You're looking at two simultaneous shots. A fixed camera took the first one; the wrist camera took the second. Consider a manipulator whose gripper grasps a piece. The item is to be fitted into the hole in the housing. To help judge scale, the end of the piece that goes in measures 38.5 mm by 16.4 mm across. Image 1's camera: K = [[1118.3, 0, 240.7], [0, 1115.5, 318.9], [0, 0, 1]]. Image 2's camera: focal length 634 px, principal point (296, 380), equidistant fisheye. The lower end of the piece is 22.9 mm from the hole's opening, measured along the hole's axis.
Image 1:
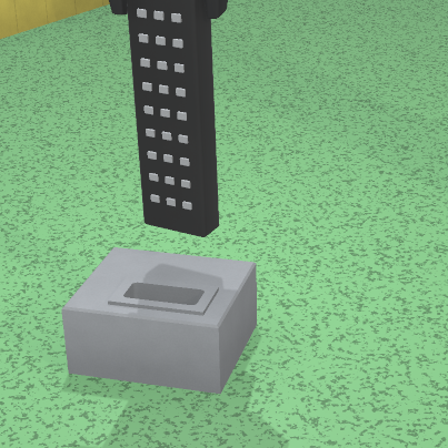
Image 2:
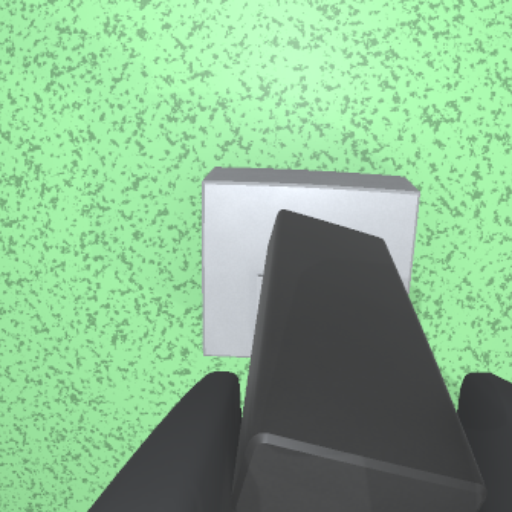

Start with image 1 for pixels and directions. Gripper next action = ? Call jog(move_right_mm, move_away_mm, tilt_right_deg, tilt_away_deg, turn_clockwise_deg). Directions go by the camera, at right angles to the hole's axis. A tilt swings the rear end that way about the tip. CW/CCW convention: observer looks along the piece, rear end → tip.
jog(-10.9, -32.3, 1, 2, -14)
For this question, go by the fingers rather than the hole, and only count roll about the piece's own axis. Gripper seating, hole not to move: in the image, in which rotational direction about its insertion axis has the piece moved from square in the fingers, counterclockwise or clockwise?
Clockwise
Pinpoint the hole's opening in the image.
(164, 293)
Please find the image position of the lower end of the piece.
(181, 225)
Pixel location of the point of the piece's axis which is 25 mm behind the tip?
(179, 181)
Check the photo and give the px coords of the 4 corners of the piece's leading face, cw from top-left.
(145, 224), (159, 213), (218, 226), (204, 237)
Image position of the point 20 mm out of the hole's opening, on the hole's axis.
(161, 258)
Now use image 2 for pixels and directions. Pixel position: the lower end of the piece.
(326, 244)
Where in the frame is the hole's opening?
(319, 312)
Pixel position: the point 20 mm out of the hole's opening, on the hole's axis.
(321, 332)
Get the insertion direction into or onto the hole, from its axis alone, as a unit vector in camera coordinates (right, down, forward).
[0.00, -0.46, 0.89]
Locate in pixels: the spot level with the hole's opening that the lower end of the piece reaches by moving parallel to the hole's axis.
(323, 229)
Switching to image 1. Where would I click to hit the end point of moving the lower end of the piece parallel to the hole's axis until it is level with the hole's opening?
(183, 264)
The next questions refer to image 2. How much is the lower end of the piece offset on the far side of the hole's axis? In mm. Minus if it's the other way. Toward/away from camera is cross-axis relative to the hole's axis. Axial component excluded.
-33.6
